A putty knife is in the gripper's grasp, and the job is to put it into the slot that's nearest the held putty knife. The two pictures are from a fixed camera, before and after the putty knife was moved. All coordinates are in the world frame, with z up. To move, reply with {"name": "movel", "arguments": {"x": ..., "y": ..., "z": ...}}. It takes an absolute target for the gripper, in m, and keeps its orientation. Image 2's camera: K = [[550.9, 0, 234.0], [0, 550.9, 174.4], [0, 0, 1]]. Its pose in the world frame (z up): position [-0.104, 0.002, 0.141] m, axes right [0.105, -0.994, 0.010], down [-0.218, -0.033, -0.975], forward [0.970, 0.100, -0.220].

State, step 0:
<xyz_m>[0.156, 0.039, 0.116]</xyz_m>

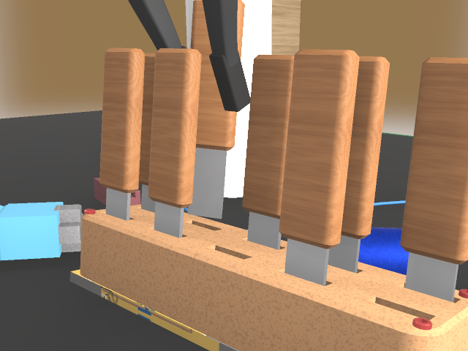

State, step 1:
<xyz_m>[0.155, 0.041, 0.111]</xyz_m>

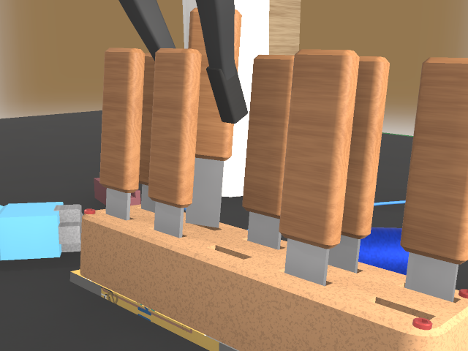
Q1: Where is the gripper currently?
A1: [0.155, 0.041, 0.111]
